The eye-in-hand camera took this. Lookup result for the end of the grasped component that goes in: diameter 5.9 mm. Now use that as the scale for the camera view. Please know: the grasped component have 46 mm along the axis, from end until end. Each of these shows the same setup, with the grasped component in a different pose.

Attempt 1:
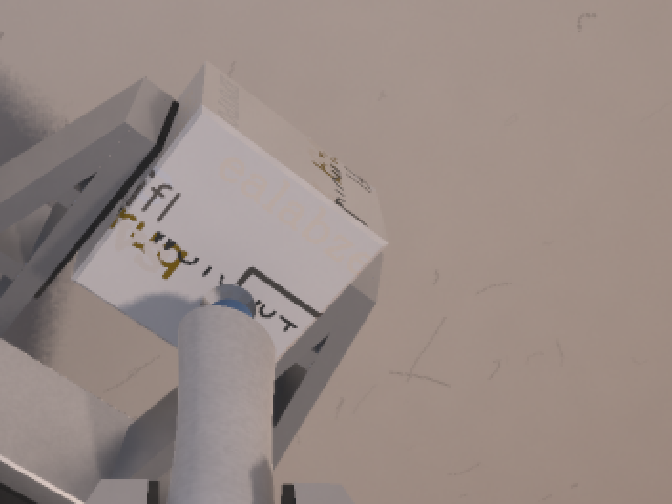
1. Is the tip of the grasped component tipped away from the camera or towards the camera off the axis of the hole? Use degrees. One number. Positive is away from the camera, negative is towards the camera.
0

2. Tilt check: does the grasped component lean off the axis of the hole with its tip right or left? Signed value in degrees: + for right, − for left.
0

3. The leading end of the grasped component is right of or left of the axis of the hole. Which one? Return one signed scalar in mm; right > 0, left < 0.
0

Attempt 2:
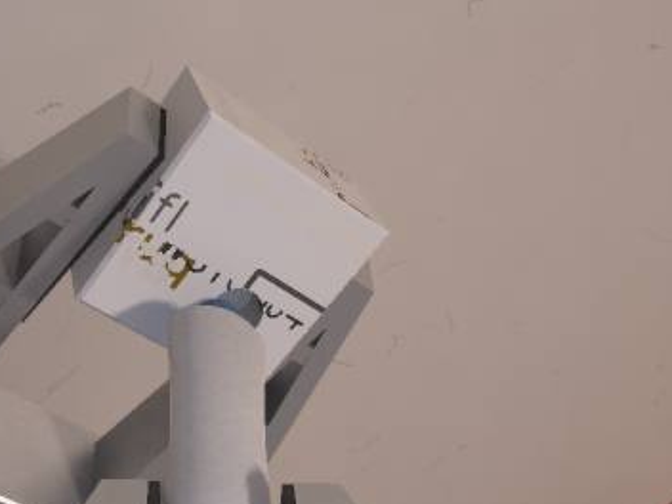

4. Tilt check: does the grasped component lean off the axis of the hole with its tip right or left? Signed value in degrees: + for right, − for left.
9

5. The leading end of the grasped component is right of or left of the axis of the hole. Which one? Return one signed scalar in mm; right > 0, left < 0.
-2

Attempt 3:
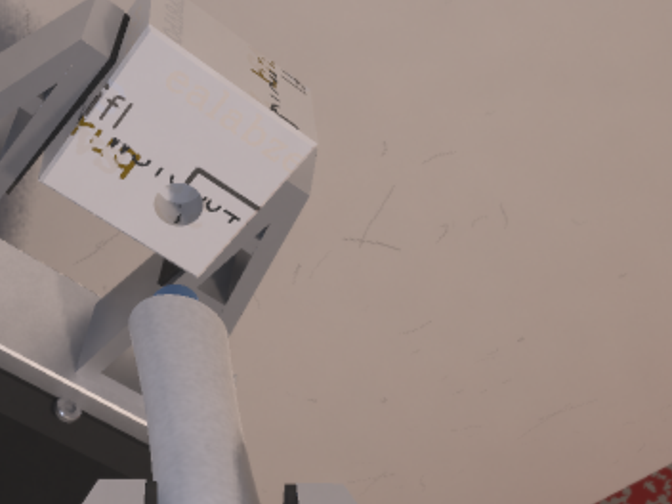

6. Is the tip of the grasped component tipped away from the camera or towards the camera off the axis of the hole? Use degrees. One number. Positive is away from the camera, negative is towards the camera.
5

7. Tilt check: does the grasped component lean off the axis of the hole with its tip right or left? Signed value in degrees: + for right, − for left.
-7

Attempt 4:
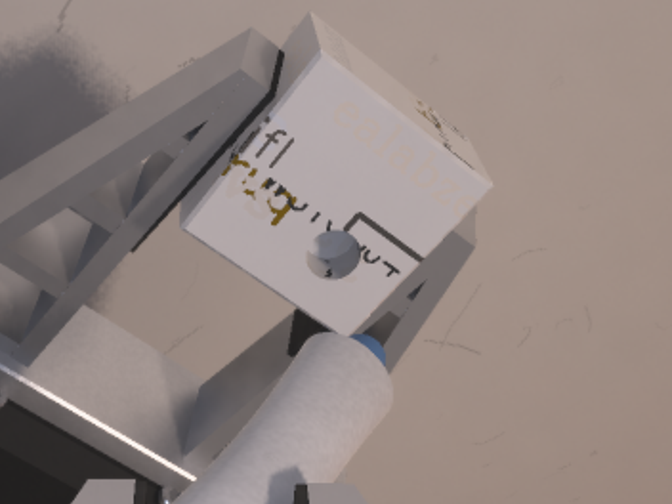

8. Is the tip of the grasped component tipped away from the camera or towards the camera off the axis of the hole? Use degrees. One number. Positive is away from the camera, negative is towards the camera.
12

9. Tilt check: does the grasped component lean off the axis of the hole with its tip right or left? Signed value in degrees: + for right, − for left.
23

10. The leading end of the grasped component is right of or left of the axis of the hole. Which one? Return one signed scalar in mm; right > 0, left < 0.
1

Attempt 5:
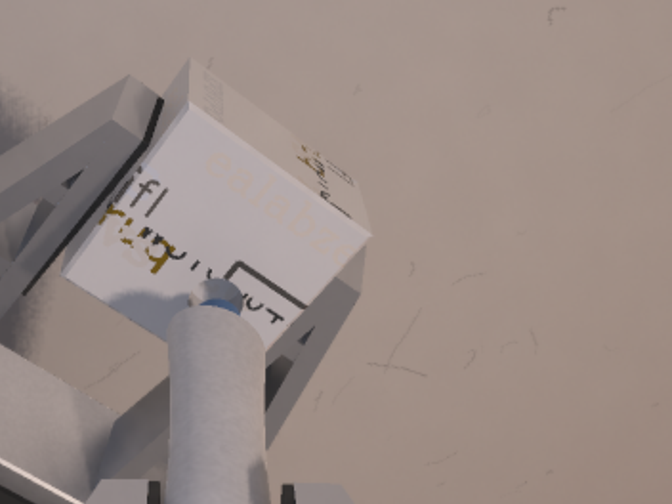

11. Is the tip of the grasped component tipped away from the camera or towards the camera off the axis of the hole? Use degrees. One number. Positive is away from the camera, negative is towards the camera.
0

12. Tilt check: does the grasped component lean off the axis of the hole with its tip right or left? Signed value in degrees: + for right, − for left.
0

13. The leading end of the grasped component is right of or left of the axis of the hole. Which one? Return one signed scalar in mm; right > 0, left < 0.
0

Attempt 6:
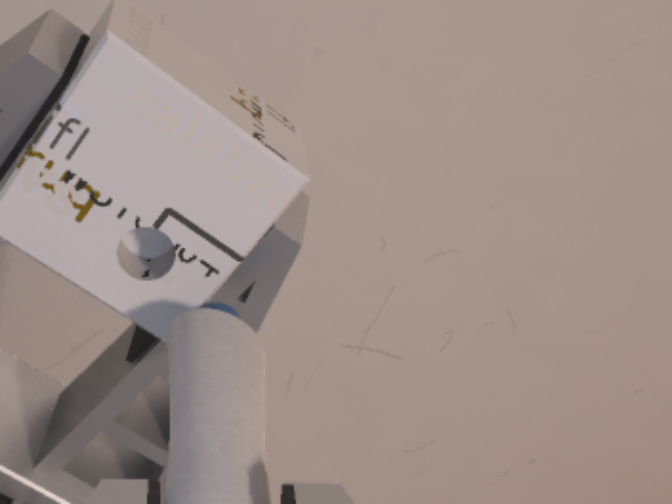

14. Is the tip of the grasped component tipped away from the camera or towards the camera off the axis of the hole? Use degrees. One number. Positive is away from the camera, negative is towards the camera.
1

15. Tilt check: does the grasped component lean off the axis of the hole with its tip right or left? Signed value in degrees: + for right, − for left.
0

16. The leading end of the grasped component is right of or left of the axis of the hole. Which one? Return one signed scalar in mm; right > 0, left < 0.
8

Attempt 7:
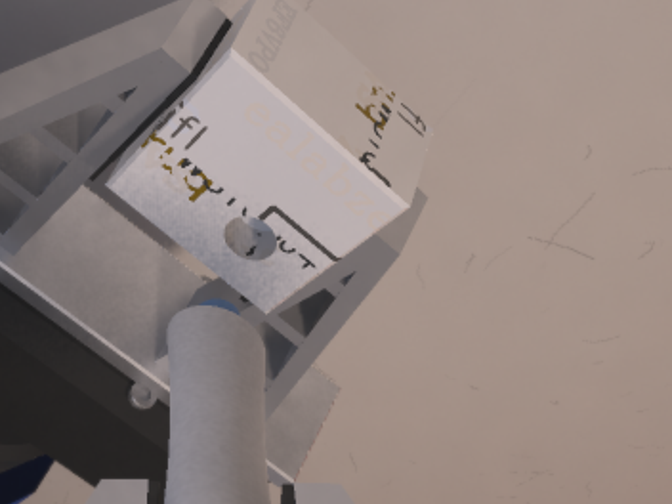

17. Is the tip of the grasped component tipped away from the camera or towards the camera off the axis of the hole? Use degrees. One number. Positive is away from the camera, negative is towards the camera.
19

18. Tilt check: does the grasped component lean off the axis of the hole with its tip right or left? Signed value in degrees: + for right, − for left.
-12

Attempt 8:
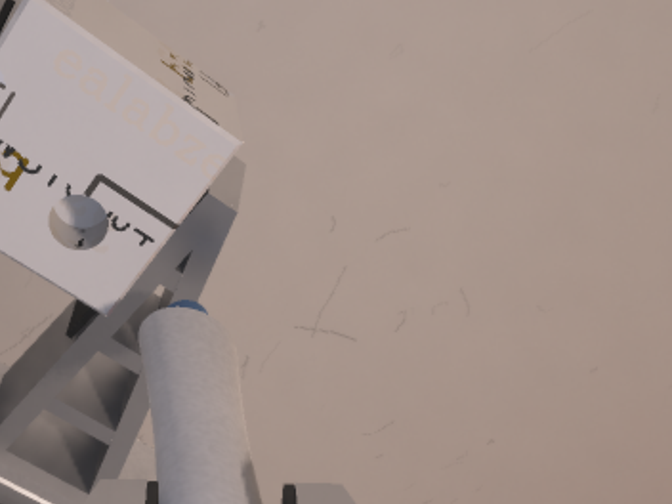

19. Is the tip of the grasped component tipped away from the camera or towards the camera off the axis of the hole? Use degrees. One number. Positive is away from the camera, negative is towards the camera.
0

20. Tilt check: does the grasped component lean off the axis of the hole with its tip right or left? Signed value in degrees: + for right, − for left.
-3

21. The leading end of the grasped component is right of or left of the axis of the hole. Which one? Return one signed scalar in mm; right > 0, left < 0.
13
